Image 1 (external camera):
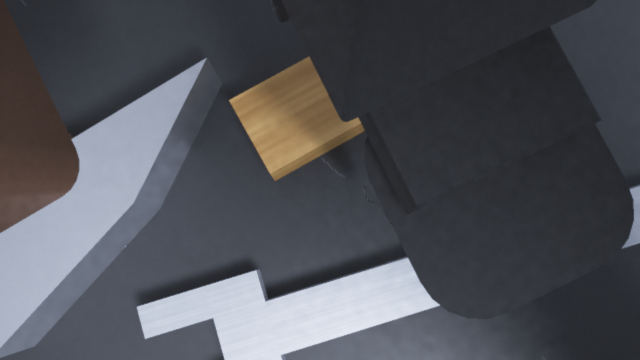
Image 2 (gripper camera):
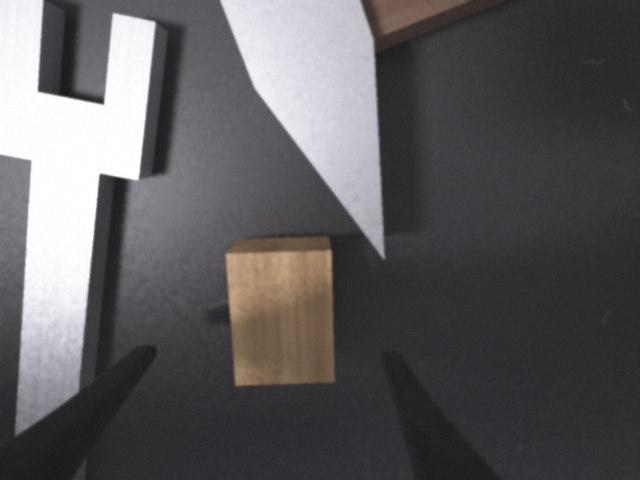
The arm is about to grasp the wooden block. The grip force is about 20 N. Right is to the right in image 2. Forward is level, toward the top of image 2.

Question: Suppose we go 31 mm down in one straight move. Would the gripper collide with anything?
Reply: Yes
